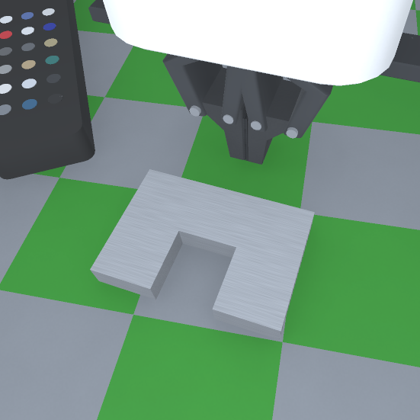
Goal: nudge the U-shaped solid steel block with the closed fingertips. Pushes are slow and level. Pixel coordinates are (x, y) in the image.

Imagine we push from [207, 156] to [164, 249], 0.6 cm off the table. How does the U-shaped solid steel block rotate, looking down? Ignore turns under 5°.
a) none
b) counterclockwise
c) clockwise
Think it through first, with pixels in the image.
In the image, it goes mostly down.
The center of mass is at [210, 241].
The push's line passes left of the center of mass.
Pushing down, left of the center of mass, turns it counterclockwise.
Answer: b
